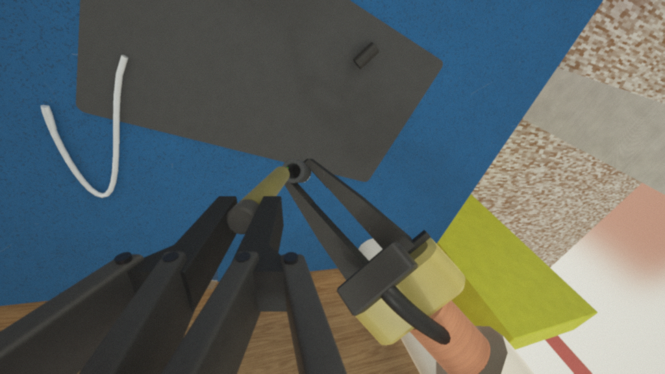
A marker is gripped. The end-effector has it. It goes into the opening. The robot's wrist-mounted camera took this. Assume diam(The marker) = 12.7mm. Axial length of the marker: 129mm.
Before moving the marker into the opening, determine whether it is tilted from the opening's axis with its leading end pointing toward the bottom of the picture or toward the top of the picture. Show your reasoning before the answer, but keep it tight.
Leading end at [287, 167]
50 mm back along its center line: [276, 180]
If it were straight, that would be at [262, 164]
The difference has a component of 14.2 px toward the bottom of the picture
At about 1.44 px/mm, that's 14.2 / 1.44 = 9.9 mm
Its tail end leans asin(9.9 / 50) = 11° that way, so its leading end points toward the top of the picture
Final answer: up

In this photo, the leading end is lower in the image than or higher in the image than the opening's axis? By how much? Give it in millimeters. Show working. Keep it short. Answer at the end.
Leading end at [287, 167], opening at [292, 170]
Gap along the axis ≈ 0.8 mm
Pushed straight in, it lands at [287, 167]
Its miss has a component of 2.3 px toward the top of the picture
Scale that way ≈ 1.15 px/mm
Offset = 2.3 / 1.15 = 2.0 mm
Final answer: 2.0 mm higher

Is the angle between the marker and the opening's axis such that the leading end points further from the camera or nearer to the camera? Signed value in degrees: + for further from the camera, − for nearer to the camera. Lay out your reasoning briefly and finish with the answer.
Leading end at [287, 167]
50 mm back along its center line: [276, 180]
If it were straight, that would be at [262, 164]
The difference has a component of 14.0 px nearer to the camera
At about 1.35 px/mm, that's 14.0 / 1.35 = 10.4 mm
Its tail end leans asin(10.4 / 50) = 12° that way, so its leading end points further from the camera
Final answer: 12

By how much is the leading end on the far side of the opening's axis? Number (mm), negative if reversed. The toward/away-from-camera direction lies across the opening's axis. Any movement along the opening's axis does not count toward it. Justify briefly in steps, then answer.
Leading end at [287, 167], opening at [292, 170]
Gap along the axis ≈ 0.8 mm
Pushed straight in, it lands at [287, 167]
Its miss has a component of 5.4 px further from the camera
Scale that way ≈ 1.1 px/mm
Offset = 5.4 / 1.1 = 4.9 mm
Final answer: 4.9

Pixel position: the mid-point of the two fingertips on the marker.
[251, 211]

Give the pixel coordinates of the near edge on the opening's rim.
[300, 171]

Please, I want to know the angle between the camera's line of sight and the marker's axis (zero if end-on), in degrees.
14

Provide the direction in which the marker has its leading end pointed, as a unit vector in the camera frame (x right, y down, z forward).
[0.00, -0.24, 0.97]

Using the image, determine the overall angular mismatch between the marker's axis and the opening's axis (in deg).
17

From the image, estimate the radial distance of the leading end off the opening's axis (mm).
5.4
